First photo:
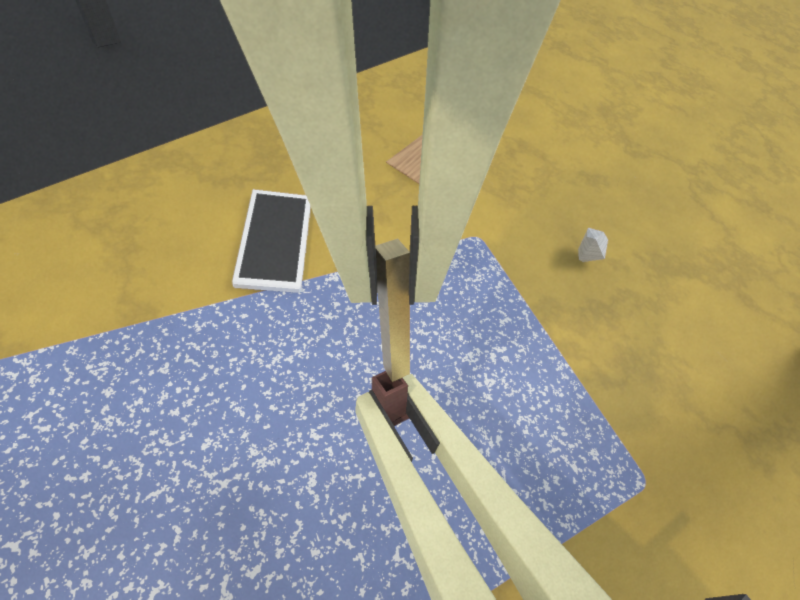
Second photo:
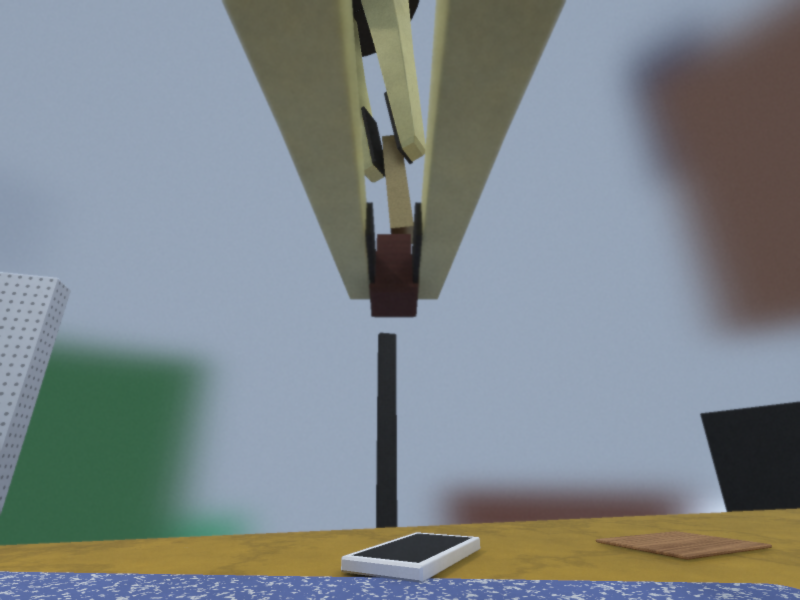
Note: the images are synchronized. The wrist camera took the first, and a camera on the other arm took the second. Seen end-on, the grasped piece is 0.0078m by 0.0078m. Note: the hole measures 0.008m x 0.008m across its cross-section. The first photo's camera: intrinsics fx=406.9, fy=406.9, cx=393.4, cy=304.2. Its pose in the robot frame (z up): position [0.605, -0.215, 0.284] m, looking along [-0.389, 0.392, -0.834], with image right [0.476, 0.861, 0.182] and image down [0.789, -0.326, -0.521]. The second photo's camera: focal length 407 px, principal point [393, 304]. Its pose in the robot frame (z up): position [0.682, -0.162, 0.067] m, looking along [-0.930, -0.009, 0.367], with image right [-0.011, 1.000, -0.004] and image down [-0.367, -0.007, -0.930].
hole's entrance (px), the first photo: [389, 380]
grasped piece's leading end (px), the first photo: [396, 370]
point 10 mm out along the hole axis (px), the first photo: [390, 364]
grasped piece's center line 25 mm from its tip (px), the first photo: [395, 327]
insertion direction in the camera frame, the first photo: [-0.04, 0.73, 0.68]
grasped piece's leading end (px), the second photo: [402, 236]
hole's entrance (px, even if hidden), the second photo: [393, 245]
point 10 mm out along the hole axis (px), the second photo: [393, 225]
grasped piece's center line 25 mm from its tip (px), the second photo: [397, 191]
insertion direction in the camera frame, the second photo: [0.00, 0.78, -0.62]
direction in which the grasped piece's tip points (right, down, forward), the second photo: [0.07, 0.77, -0.63]
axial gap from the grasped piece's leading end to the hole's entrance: 0.005 m
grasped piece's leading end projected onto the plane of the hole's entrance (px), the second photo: [403, 245]
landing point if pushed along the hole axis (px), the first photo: [396, 377]

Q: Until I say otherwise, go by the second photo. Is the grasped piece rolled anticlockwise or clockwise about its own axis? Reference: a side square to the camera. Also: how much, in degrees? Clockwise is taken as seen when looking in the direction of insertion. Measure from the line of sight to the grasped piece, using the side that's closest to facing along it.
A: 2° anticlockwise

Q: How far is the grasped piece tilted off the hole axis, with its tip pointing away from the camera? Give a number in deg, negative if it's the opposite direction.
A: -1

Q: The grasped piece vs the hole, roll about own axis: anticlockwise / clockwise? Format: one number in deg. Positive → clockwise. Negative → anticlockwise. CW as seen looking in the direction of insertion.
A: 4

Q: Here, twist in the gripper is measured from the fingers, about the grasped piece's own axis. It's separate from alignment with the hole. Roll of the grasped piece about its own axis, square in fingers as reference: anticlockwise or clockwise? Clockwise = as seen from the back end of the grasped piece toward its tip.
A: anticlockwise

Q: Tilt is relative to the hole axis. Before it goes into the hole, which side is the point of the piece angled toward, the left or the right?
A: It's angled toward the right.

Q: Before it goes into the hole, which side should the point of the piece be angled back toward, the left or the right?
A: It should be angled back toward the left.

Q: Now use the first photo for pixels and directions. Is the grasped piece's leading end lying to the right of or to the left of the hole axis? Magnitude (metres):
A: 0.002 m right
